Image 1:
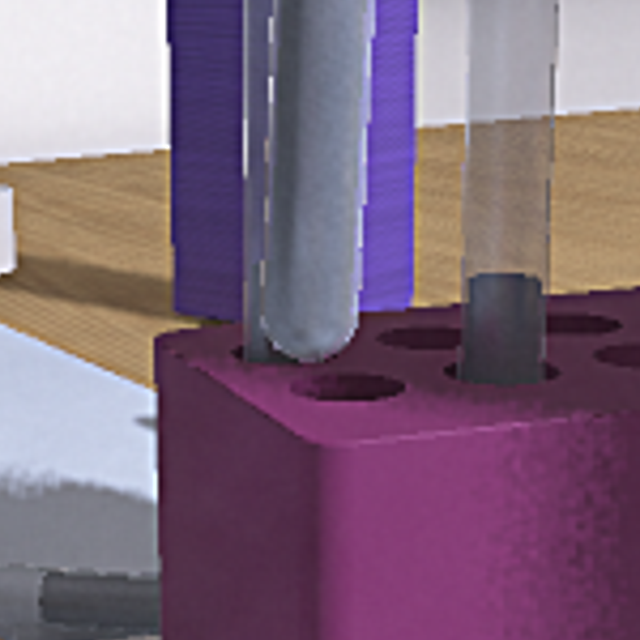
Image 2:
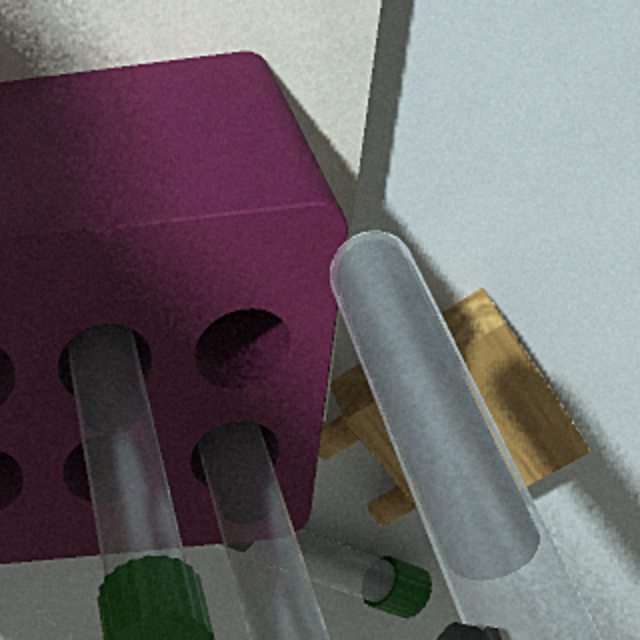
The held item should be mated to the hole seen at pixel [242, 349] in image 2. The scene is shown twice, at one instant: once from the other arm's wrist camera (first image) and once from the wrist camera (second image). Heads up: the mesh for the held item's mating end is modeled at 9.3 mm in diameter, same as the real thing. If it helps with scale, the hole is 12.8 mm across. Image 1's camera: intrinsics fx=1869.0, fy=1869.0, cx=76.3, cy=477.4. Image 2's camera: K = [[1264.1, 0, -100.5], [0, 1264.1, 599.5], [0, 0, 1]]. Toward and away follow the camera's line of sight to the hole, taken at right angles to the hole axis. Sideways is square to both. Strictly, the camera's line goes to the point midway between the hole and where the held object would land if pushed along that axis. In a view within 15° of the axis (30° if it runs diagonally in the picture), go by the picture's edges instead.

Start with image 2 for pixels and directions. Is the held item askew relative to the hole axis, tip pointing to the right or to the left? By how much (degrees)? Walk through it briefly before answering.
Tip at x=362, y=252
50 mm back along its center line: x=482, y=525
If it were straight, that would be at x=502, y=530
The difference has a component of 17.2 px to the left
At about 11.97 px/mm, that's 17.2 / 11.97 = 1.4 mm
Its tail end leans asin(1.4 / 50) = 2° that way, so its tip points to the right
=> 2° right
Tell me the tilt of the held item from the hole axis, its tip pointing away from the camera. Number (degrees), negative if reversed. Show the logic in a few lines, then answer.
Tip at x=362, y=252
50 mm back along its center line: x=482, y=525
If it were straight, that would be at x=502, y=530
The difference has a component of 11.3 px nearer to the camera
At about 7.45 px/mm, that's 11.3 / 7.45 = 1.5 mm
Its tail end leans asin(1.5 / 50) = 2° that way, so its tip points further from the camera
=> 2
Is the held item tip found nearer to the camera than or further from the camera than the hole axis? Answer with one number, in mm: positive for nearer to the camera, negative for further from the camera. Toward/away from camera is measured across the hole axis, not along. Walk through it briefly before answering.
Image 2: tip at x=362, y=252, hole at x=242, y=349
Image 1: tip at x=307, y=358, hole at x=346, y=387
Let g be the gap along the axis, d the offset away from image 2's camera, and s the offset to the right in image 2
s ≈ 17.6 mm
In image 2 it looks -5.9 mm out along the axis: 0.59 g + 0.8 d - 0.07 s = -5.9
In image 1 it looks 2.8 mm out along the axis: 0.97 g + 0.17 d - 0.17 s = 2.8
Solving: g = 8.0 mm, d = -11.8 mm
=> 11.8
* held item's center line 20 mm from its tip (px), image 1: x=316, y=151
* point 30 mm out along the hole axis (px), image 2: x=290, y=493
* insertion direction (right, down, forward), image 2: [0.00, -0.71, 0.71]
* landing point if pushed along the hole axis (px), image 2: x=345, y=219
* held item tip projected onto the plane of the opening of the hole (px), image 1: x=307, y=439
